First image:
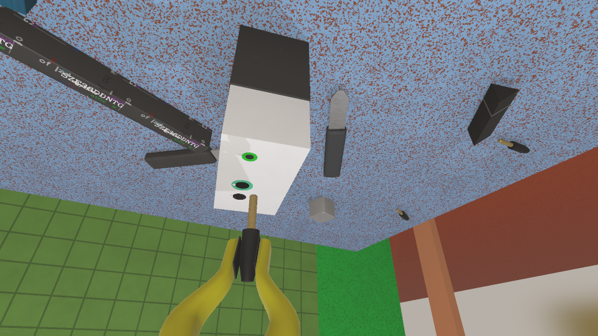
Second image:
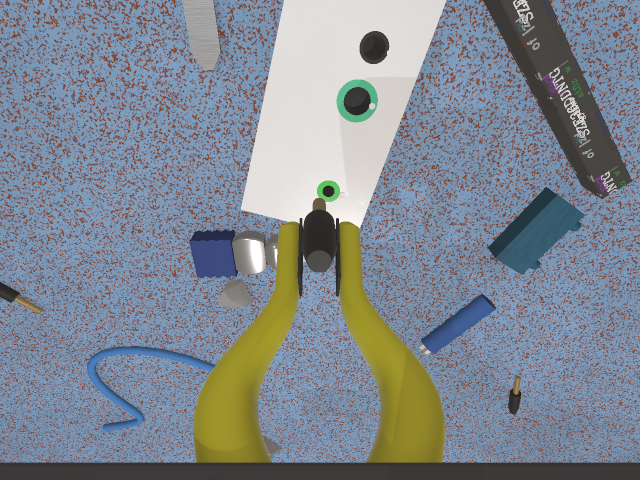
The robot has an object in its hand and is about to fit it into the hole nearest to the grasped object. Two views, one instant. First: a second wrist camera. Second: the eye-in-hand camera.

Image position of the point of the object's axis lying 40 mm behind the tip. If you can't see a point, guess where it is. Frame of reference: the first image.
[247, 279]

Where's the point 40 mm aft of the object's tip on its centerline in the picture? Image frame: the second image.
[319, 260]

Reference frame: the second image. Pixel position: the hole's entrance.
[328, 191]

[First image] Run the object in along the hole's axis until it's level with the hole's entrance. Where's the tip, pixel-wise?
[256, 161]

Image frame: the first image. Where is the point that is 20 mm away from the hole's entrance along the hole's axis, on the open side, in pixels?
[245, 190]

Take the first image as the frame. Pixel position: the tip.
[253, 195]

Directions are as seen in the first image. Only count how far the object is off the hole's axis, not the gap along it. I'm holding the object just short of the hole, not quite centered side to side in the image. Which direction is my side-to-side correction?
Leftward.

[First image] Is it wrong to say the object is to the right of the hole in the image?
No

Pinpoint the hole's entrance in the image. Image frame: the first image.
[249, 156]

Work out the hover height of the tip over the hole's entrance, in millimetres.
20 mm

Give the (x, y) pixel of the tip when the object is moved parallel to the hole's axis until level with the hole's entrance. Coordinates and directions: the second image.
[319, 179]

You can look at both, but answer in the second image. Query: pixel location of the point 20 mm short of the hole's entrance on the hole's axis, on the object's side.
[329, 215]

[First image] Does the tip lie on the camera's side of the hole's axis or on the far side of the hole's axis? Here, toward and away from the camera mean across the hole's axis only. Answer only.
Far side

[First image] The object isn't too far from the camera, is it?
Yes, it is.

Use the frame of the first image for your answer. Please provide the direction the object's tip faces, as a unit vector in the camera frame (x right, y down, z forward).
[0.00, -0.89, 0.45]

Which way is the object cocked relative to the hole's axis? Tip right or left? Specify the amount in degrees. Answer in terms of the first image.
Left, 1°

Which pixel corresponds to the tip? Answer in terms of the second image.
[319, 203]

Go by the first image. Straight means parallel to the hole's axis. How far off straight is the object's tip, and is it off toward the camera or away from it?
6°, toward the camera

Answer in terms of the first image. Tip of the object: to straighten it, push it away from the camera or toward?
Away

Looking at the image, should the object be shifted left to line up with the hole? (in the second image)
No

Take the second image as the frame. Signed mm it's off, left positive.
3 mm

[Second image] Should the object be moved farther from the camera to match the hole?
Yes
